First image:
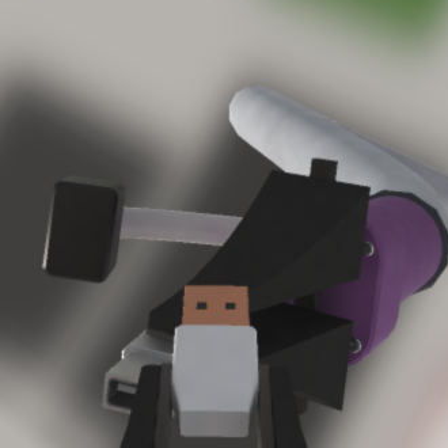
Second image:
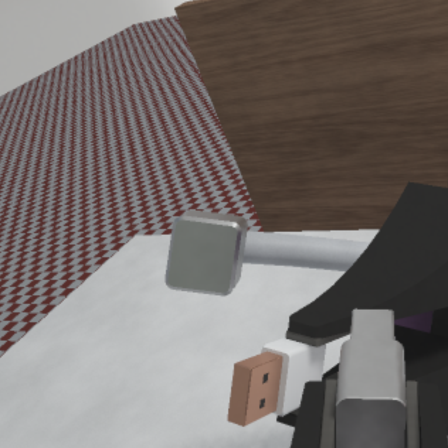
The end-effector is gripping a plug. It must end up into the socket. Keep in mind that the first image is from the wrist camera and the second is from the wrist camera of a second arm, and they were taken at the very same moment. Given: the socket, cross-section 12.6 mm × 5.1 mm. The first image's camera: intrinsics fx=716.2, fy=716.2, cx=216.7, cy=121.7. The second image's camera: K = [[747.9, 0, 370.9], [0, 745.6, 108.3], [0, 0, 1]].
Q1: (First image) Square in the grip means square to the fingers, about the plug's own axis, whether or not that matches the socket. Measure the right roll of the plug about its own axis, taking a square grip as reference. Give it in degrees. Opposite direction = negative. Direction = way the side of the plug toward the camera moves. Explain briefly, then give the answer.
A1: Across its tip, its midline runs from (185, 293) to (247, 294)
Square in the fingers, that would run from (185, 293) to (247, 294)
So it's rolled about 0°
So: 0

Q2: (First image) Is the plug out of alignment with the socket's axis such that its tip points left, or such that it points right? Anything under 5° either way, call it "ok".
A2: Left

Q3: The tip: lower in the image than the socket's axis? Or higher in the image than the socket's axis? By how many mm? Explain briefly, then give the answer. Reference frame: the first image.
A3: Tip at (216, 293), socket at (137, 397)
Gap along the axis ≈ 6.9 mm
Pushed straight in, it lands at (225, 285)
Its miss has a component of 120.1 px toward the top of the picture
Scale that way ≈ 4.82 px/mm
Offset = 120.1 / 4.82 = 24.9 mm
So: Higher, 24.9 mm

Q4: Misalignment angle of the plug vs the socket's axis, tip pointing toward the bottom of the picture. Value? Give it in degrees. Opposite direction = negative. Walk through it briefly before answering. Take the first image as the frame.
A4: Tip at (216, 293)
20 mm back along its center line: (215, 376)
If it were straight, that would be at (184, 324)
The difference has a component of 55.4 px toward the bottom of the picture
At about 5.94 px/mm, that's 55.4 / 5.94 = 9.3 mm
Its tail end leans asin(9.3 / 20) = 28° that way, so its tip points toward the top of the picture
So: -28

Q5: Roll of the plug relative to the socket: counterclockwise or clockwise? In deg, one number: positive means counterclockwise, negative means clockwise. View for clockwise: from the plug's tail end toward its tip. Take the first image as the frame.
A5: 2

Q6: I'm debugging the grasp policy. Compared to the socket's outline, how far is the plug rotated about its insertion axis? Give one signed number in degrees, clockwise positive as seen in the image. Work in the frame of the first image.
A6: -2°

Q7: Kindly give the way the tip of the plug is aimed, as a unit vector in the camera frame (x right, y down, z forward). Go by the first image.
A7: [0.01, -0.48, 0.88]

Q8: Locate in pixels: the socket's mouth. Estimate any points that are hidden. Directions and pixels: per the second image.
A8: (372, 346)

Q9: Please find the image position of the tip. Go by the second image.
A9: (238, 395)

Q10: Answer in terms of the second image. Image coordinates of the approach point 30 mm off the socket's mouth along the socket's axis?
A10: (373, 275)

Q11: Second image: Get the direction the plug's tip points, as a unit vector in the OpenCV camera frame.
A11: [-0.44, -0.08, -0.89]

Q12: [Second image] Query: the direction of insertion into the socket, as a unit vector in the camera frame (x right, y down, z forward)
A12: [-0.01, 0.23, -0.97]

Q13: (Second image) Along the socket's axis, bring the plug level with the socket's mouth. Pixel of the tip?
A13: (232, 416)
